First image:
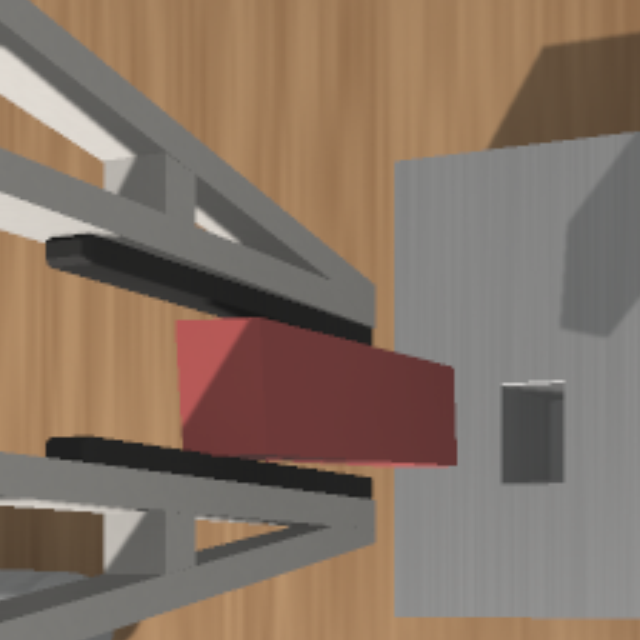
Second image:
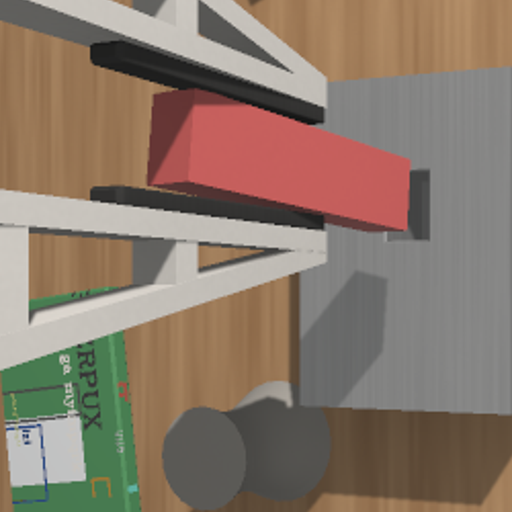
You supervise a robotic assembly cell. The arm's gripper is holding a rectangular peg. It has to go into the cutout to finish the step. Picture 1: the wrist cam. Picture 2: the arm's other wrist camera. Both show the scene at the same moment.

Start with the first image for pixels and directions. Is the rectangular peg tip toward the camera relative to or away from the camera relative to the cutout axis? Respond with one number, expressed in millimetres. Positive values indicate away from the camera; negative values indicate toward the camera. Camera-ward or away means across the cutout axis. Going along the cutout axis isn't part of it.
5.6

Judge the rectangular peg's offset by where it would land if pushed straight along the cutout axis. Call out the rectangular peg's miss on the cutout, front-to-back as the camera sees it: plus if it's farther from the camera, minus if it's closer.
+5.6 mm
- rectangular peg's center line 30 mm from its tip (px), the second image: (220, 150)

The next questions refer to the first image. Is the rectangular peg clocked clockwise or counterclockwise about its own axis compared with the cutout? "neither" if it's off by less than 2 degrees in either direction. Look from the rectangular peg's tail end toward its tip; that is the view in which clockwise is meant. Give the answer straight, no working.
neither
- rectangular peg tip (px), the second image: (390, 196)

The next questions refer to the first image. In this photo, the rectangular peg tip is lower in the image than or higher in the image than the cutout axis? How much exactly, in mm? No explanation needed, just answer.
lower, 1.3 mm
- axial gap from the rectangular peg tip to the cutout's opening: 13.8 mm
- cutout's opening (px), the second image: (406, 206)
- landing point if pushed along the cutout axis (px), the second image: (436, 205)
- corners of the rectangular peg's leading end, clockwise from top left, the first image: (390, 368), (453, 366), (457, 466), (395, 467)
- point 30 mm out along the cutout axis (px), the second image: (288, 183)
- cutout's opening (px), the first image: (532, 432)
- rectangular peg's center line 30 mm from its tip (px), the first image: (268, 394)
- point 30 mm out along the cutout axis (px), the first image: (375, 392)
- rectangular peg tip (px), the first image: (424, 417)

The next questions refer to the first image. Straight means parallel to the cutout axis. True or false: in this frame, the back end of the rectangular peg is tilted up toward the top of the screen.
False

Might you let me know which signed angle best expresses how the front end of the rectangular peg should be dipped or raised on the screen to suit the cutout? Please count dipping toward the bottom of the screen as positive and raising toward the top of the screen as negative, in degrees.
+2°

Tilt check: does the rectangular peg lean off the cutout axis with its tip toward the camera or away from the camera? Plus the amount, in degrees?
away, 10 degrees

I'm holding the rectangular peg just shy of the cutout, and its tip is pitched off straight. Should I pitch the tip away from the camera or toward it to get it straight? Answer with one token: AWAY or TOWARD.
TOWARD
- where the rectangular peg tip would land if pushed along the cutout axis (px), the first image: (491, 433)
